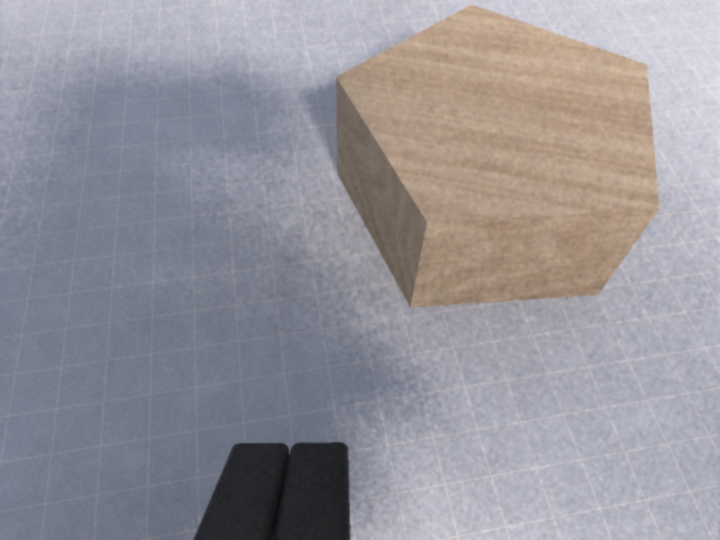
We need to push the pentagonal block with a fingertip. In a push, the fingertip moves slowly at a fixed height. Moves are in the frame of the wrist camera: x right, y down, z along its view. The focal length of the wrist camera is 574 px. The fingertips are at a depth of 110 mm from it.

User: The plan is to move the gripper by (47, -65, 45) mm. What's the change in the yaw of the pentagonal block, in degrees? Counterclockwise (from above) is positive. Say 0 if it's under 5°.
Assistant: 0

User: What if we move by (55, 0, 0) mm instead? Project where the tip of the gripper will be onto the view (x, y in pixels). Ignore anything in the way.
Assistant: (575, 475)
